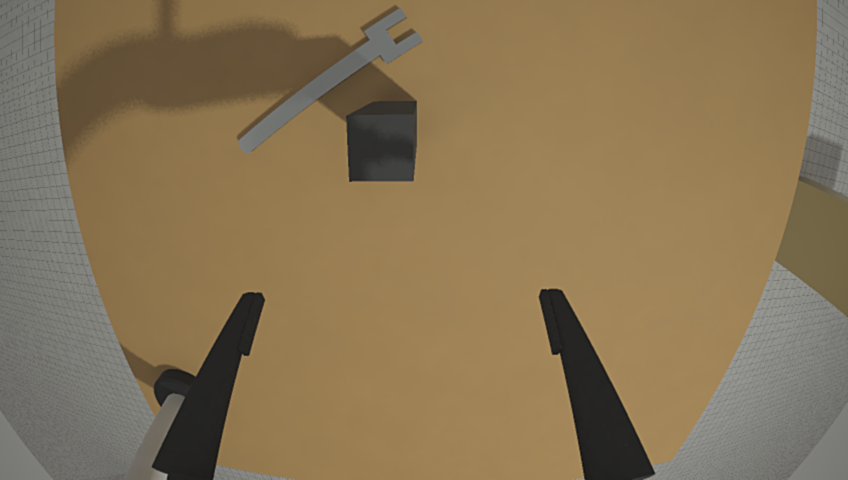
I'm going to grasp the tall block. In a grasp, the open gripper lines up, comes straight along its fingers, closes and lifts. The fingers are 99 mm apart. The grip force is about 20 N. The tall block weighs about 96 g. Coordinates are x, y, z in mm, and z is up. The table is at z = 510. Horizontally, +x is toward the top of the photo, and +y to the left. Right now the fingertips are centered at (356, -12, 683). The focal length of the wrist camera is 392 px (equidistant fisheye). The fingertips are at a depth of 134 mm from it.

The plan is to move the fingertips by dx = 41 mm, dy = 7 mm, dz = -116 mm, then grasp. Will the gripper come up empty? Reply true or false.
false

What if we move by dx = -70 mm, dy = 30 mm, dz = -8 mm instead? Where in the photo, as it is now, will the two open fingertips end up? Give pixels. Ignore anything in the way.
(246, 403) and (447, 412)

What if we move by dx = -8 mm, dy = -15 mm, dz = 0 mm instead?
(304, 315) and (573, 309)

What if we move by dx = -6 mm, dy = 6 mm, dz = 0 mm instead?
(253, 309) and (521, 307)

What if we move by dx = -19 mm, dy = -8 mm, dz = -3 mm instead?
(294, 332) and (549, 328)

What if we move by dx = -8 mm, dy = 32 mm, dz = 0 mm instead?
(196, 308) and (447, 312)

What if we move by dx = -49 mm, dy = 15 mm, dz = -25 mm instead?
(274, 353) and (480, 355)

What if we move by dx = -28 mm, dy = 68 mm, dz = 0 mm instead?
(148, 340) and (352, 355)

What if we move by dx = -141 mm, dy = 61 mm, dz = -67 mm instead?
(261, 407) and (394, 415)
